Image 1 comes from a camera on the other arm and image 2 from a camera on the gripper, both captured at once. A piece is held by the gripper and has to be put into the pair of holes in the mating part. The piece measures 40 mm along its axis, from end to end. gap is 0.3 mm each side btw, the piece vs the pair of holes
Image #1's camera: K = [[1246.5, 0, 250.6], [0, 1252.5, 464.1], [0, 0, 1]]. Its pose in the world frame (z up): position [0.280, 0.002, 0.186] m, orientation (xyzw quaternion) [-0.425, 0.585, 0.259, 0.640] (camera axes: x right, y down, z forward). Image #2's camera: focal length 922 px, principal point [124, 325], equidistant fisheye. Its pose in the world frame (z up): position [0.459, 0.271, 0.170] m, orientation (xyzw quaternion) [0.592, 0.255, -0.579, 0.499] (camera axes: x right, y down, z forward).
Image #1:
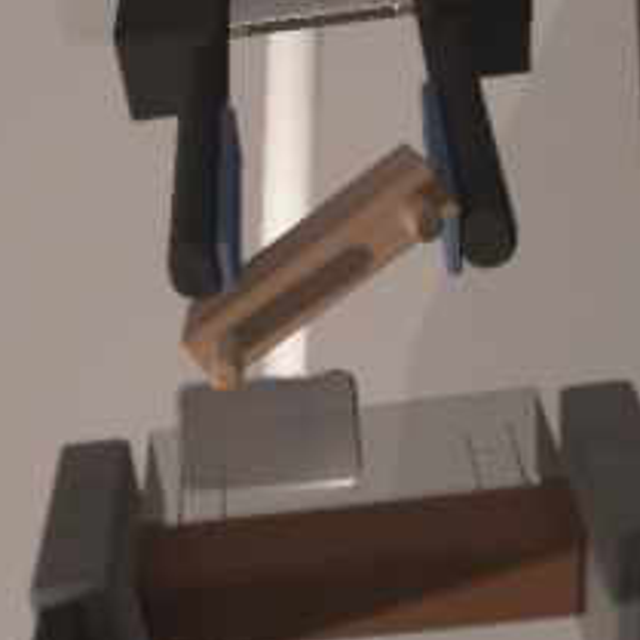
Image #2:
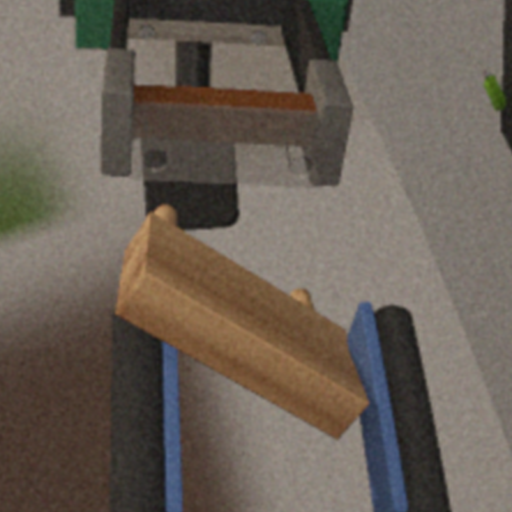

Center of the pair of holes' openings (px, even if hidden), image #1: [344, 447]
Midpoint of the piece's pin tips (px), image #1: [325, 302]
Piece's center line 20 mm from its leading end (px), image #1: [316, 271]
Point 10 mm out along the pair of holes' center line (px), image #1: [339, 397]
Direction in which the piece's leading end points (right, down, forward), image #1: [0.00, 0.33, -0.94]
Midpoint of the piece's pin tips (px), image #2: [234, 255]
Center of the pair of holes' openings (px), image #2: [229, 163]
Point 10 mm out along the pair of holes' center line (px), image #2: [232, 190]
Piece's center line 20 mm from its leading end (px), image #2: [240, 302]
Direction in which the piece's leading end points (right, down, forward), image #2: [0.06, -0.46, 0.89]
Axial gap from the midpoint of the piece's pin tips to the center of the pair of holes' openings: 26 mm
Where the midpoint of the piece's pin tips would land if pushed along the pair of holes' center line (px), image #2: [225, 178]
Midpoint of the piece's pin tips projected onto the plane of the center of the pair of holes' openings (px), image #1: [338, 419]

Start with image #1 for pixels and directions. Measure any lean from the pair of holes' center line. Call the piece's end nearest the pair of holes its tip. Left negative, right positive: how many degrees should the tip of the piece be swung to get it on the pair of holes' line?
-2°

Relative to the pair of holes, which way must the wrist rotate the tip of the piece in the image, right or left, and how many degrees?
Left, 2 degrees

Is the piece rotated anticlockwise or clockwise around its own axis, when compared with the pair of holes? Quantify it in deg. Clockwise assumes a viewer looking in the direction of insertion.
Clockwise, 29°

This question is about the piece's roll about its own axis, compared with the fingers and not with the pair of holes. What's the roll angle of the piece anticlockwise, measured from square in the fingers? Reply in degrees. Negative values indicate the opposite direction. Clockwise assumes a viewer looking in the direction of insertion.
-30

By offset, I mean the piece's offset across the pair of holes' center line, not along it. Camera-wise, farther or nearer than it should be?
Nearer

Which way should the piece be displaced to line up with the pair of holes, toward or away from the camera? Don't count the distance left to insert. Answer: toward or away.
away

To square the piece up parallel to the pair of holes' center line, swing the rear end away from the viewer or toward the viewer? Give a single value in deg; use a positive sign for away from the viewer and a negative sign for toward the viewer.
-15

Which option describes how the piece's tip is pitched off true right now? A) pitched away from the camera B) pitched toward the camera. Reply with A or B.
B
